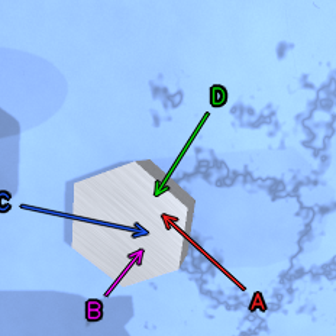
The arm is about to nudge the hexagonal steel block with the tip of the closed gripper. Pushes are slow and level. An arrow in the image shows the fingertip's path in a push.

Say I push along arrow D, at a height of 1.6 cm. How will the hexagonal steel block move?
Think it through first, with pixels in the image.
The push goes from [207, 113] to [156, 194].
In the image, it goes mostly down.
The center of mass is at [136, 222].
The push's line passes through the center of mass.
Pushing down, through the center of mass, slides it with almost no turn.
Answer: It slides along with almost no turn.
